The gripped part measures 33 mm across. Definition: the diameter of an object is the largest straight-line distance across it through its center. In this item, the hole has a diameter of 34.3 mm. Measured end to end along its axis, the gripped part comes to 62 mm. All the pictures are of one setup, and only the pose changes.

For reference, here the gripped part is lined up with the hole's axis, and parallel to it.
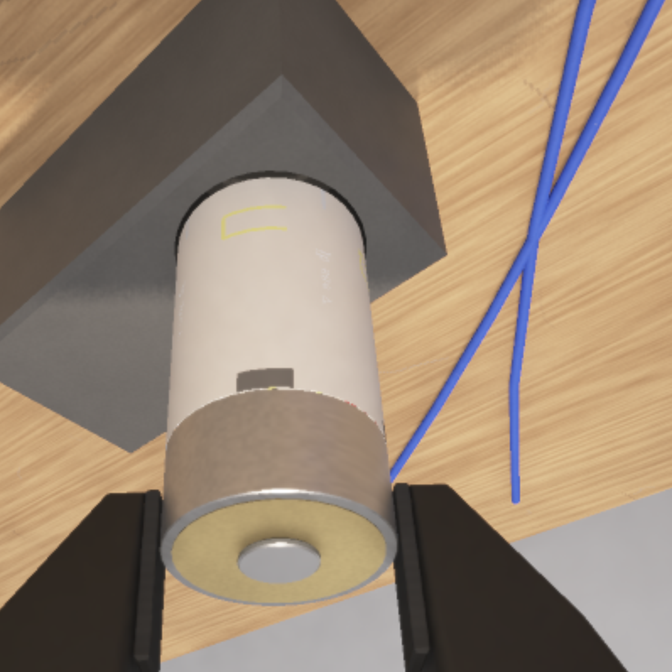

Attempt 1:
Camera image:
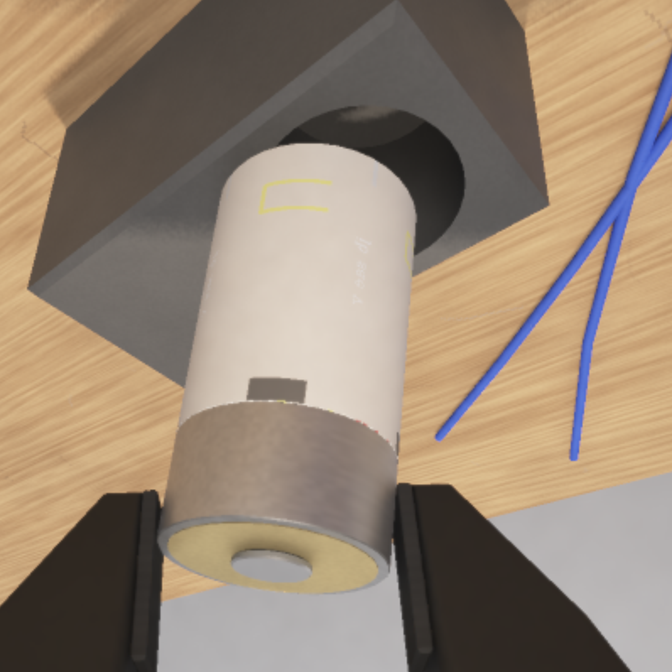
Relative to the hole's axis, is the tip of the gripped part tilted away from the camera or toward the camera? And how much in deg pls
Toward, 5°
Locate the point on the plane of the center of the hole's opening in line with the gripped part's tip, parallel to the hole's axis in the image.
[317, 202]
